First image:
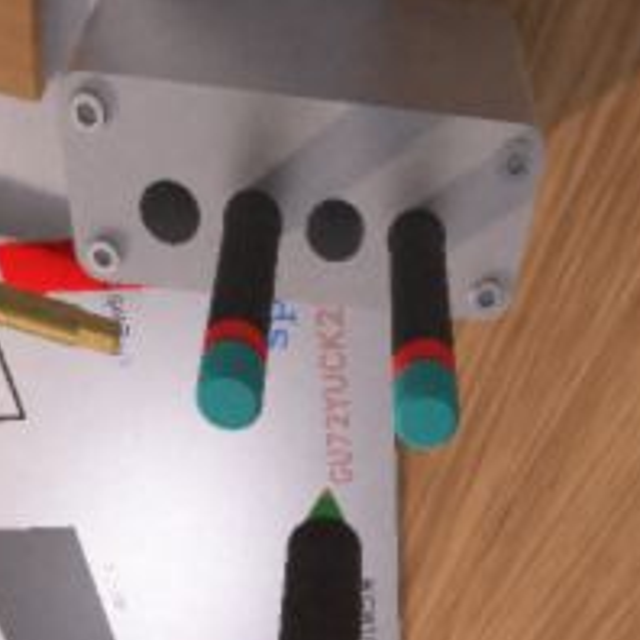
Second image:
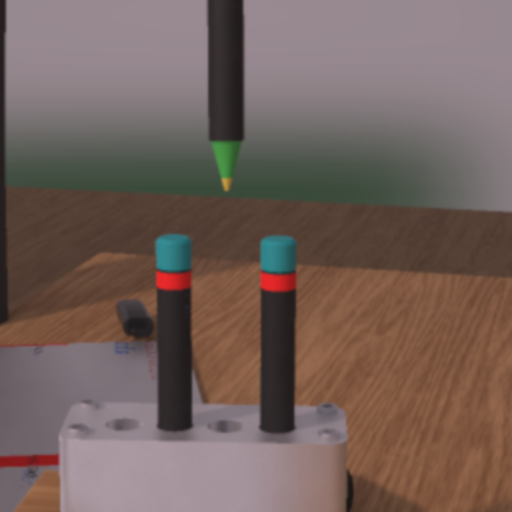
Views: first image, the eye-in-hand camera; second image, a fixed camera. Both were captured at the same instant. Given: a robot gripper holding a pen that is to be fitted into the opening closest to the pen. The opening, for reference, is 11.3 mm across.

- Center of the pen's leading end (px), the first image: (327, 490)
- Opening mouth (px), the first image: (335, 231)
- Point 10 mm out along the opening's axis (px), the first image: (334, 257)
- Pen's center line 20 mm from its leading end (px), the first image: (323, 572)
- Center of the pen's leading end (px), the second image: (226, 190)
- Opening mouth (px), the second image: (226, 426)
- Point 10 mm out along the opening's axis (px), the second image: (226, 394)
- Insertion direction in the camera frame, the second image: [0.00, 0.98, 0.20]
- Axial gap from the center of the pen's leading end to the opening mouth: 73 mm
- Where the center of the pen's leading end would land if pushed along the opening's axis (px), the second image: (226, 429)
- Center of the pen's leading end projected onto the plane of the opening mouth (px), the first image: (335, 248)
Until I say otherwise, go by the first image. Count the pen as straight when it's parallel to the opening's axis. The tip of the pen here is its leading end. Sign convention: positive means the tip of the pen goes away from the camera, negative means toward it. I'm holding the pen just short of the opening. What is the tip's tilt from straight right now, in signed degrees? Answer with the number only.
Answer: 6
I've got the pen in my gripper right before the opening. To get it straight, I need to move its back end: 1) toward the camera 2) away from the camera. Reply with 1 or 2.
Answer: 2
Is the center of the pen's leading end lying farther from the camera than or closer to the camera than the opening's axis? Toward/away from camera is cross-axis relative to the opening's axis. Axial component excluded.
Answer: Farther
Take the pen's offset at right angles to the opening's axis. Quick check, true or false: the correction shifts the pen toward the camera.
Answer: True
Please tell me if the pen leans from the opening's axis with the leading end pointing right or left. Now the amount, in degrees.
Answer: 0 degrees
